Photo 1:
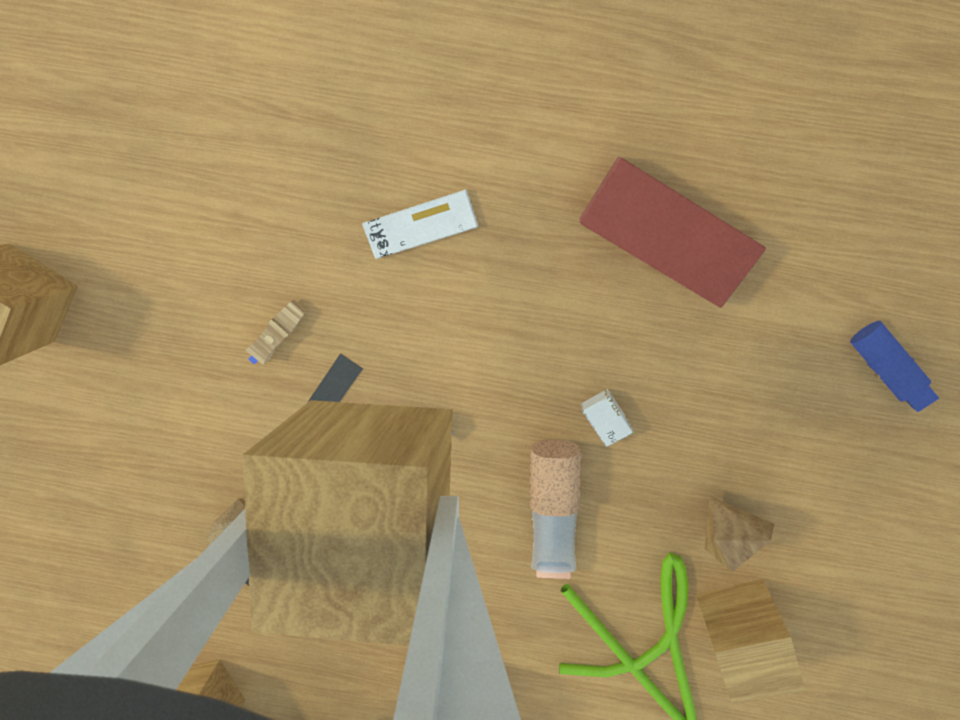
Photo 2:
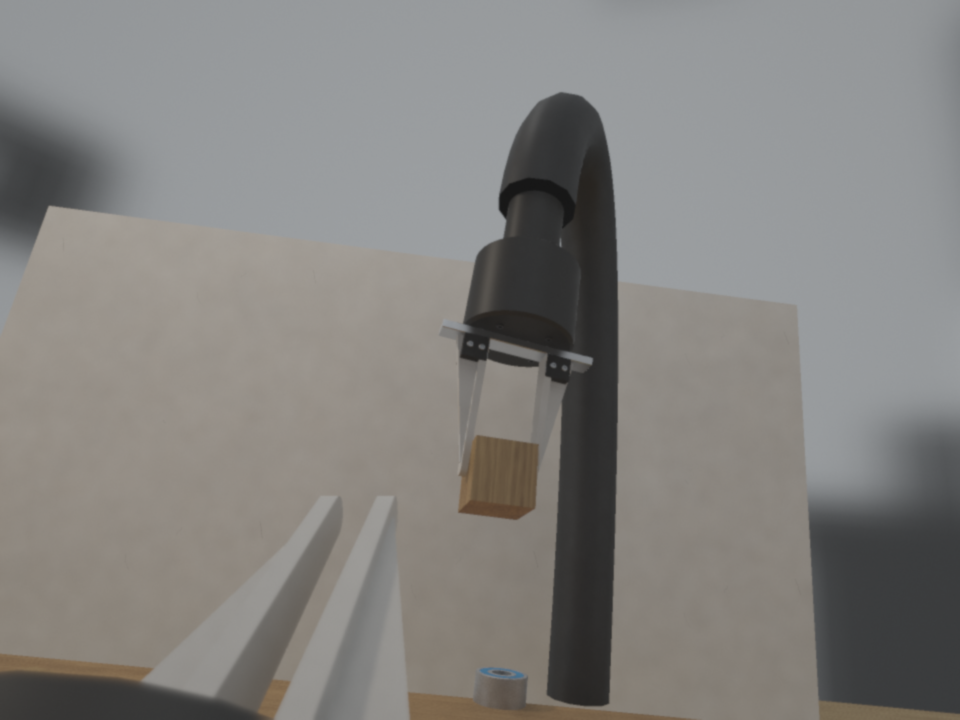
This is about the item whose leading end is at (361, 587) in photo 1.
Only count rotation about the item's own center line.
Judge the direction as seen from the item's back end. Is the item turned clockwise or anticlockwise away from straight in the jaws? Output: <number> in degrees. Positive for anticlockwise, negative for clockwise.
-4
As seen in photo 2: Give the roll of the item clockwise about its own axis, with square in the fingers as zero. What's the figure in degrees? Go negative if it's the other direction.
-4
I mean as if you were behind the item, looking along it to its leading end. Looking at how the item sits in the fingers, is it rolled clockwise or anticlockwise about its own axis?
Clockwise
